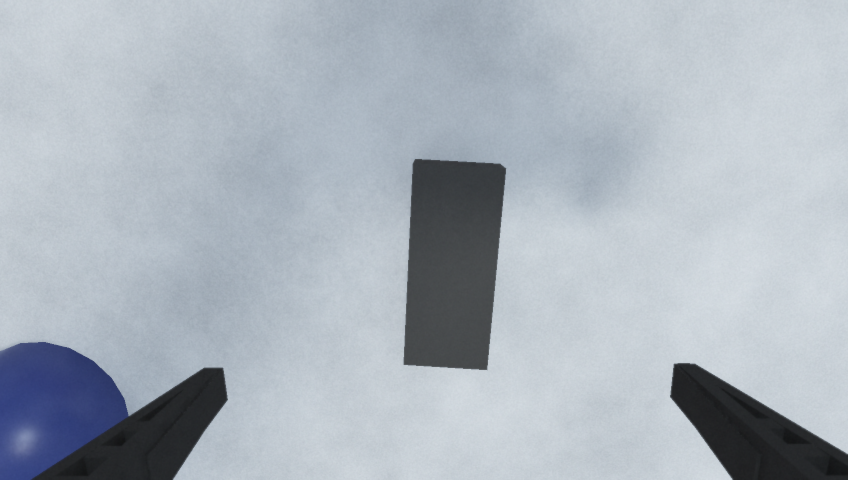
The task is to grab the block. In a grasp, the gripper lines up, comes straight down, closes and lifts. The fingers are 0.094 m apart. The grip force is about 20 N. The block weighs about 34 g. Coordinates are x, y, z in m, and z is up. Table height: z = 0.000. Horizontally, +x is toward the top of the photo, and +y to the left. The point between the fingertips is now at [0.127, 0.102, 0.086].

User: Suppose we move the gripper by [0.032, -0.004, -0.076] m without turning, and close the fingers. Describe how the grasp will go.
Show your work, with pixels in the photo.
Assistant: Open fingertips: [319, 184] and [592, 178]
Their height above the table: 0.010 m
Way in: clear.
The fingers overlap it by 0.007 m from their tips.
Width at the pads: 0.030 m
Once gripped, the pads press on it head-on.
Weight: about 34 g
Center of mass: [451, 265], 0.031 m horizontally from the middle of where it's gripped
The pads can hold that.
Answer: It's held firmly, and lifts cleanly.

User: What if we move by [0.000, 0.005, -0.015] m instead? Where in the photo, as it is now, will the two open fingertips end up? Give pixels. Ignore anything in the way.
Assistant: [233, 350] and [623, 346]

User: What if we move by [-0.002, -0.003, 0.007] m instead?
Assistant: [226, 414] and [702, 411]

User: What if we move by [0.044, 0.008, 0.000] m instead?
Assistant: [160, 176] and [656, 164]

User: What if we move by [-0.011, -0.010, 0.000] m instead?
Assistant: [277, 429] and [714, 427]

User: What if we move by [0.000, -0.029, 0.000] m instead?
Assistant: [361, 386] and [816, 382]
